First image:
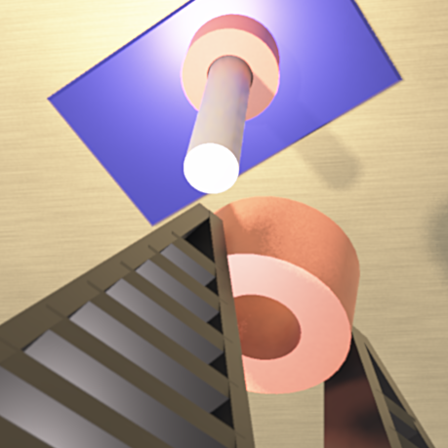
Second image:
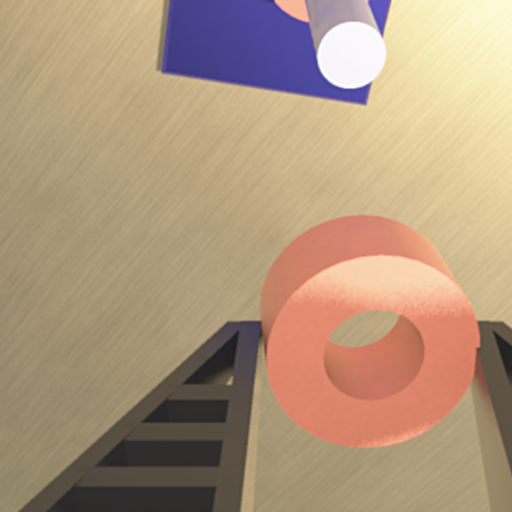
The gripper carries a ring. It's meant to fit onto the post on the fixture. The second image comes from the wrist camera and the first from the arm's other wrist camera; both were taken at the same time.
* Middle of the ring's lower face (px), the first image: (275, 266)
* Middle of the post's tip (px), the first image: (211, 168)
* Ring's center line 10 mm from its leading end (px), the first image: (261, 314)
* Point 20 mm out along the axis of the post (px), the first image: (200, 222)
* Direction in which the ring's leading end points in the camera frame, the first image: [0.21, -0.60, 0.78]
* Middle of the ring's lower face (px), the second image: (356, 306)
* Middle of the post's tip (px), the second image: (351, 55)
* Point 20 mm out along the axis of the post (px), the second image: (369, 110)
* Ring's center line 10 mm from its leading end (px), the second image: (370, 344)
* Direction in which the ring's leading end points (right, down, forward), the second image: [-0.12, -0.42, 0.90]
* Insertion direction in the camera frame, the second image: [-0.09, -0.57, 0.82]
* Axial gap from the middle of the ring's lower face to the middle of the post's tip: 43.9 mm
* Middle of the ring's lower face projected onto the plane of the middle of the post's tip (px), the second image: (323, 144)
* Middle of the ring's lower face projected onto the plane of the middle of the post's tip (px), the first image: (281, 134)
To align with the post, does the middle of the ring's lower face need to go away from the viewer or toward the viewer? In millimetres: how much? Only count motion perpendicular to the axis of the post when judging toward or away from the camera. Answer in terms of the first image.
Away, 8.6 mm
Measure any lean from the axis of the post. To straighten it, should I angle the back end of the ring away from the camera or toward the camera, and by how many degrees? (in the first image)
Toward the camera, 6.7 degrees
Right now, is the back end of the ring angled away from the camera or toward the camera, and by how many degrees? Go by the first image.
Away from the camera, 6.7 degrees
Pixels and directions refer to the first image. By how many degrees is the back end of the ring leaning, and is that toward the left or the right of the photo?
7.5°, toward the left.
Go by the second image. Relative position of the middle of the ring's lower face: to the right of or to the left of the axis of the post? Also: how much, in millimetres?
Left, 7.4 mm
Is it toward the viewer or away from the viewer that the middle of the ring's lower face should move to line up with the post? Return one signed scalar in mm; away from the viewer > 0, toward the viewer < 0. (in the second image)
-12.7
